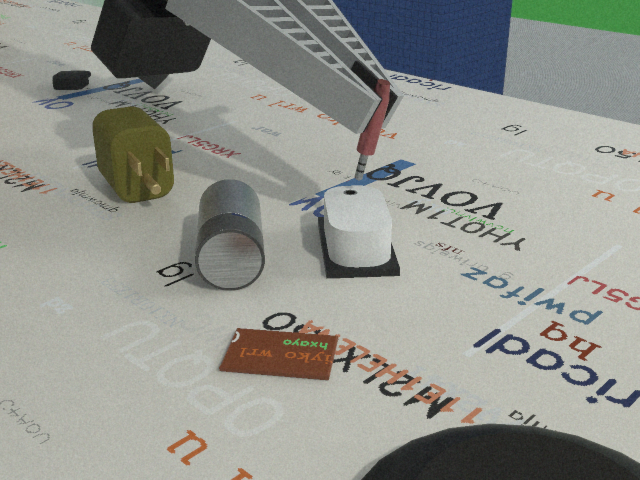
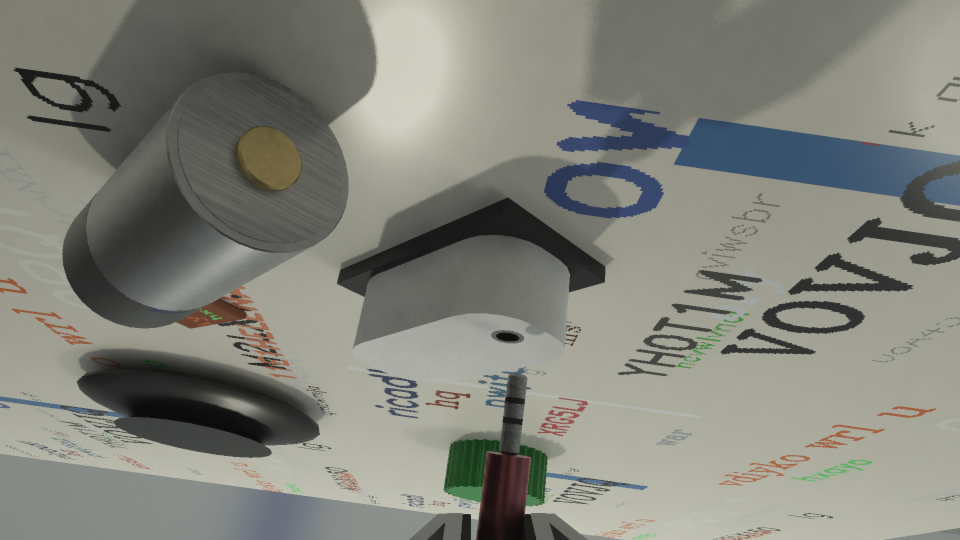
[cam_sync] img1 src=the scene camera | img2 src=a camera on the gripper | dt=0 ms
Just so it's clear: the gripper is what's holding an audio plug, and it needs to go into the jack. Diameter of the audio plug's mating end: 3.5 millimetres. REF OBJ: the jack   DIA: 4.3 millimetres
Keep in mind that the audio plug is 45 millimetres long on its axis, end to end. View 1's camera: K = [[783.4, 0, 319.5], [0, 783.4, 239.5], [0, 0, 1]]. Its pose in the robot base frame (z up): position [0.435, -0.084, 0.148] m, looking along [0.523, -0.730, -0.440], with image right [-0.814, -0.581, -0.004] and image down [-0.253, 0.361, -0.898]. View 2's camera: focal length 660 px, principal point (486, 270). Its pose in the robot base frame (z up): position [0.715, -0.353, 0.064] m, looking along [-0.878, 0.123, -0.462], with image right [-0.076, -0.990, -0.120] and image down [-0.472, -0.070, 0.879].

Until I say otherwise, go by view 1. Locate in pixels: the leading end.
(358, 178)
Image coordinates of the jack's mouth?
(350, 192)
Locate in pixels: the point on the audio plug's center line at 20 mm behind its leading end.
(368, 138)
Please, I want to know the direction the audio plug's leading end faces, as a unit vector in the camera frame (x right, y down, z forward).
[-0.19, 0.79, 0.59]
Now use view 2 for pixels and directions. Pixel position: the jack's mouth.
(507, 336)
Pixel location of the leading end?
(518, 374)
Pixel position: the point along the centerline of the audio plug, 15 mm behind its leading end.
(508, 460)
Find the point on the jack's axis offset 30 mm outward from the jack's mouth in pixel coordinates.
(487, 511)
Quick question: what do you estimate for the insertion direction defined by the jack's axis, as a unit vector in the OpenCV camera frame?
[0.12, -0.88, 0.46]
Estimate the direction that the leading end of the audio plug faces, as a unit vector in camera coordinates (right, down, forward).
[0.13, -0.97, 0.21]
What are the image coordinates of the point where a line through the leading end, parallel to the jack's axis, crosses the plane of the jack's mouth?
(521, 342)
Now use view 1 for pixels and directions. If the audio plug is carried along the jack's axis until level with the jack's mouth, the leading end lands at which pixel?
(357, 191)
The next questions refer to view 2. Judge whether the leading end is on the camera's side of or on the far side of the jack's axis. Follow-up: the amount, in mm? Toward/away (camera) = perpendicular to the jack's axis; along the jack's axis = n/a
2.0 mm to the far side
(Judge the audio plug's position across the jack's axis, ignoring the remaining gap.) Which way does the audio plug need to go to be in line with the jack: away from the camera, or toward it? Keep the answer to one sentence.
It needs to go toward the camera.
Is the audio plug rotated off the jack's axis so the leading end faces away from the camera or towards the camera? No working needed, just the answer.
Towards
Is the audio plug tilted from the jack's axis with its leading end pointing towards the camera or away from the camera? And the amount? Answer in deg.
16° towards
